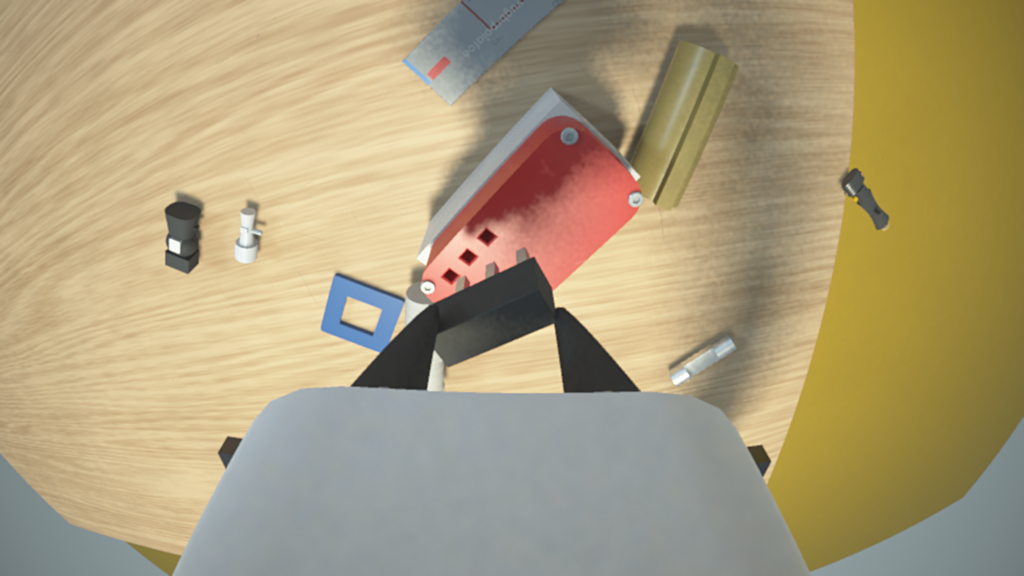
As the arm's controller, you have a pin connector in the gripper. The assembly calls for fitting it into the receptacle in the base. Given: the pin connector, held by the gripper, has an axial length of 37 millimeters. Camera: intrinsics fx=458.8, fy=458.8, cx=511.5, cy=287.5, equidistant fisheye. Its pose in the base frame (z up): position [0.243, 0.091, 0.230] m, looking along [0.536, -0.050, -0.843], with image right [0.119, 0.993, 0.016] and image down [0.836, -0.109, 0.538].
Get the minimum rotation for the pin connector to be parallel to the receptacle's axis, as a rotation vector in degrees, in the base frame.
[0, 0, 0]
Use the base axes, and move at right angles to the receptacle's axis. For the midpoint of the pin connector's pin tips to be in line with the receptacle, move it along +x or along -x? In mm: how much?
7.1 mm +x
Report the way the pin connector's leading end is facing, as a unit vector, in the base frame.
[0.00, 0.00, -1.00]
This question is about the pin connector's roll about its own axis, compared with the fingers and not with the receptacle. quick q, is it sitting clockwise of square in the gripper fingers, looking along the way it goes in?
no
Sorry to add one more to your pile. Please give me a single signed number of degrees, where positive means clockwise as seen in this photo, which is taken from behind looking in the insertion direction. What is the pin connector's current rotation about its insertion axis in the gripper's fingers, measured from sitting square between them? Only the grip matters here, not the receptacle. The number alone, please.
-30
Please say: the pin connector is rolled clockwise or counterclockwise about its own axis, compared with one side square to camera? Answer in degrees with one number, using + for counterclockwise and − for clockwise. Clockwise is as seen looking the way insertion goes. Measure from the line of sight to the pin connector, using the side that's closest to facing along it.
+31
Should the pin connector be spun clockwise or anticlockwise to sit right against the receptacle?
anticlockwise
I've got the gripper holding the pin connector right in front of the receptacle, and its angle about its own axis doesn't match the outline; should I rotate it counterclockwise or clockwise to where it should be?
Rotate it 21° counterclockwise.
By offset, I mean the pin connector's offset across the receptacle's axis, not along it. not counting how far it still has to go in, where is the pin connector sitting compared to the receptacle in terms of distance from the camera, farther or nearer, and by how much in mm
nearer, 9.6 mm
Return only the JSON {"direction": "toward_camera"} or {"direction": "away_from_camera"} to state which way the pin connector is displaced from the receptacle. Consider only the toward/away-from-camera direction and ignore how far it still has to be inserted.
{"direction": "toward_camera"}
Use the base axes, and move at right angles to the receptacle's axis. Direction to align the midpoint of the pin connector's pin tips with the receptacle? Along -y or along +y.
-y
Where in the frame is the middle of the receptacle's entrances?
(468,257)
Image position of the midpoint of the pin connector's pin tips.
(492,266)
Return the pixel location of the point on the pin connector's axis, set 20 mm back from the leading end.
(491,298)
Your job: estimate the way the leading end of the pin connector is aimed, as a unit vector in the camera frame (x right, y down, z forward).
[-0.02, -0.54, 0.84]
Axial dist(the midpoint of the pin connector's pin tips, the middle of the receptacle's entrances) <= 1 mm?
No
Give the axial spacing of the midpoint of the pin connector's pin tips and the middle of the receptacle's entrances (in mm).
22.7
